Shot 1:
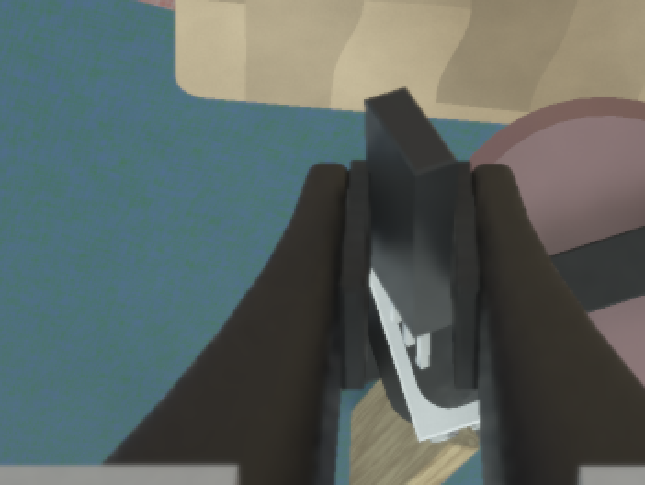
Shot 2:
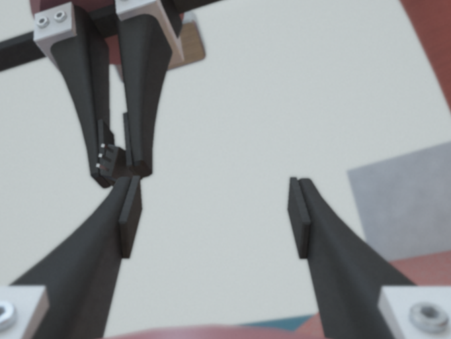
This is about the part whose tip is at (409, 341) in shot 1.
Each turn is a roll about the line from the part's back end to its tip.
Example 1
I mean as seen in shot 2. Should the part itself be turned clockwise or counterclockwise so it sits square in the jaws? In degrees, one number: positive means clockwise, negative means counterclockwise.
-26
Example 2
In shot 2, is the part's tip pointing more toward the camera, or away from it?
Toward
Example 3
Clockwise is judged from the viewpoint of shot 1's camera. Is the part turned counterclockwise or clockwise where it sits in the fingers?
Counterclockwise
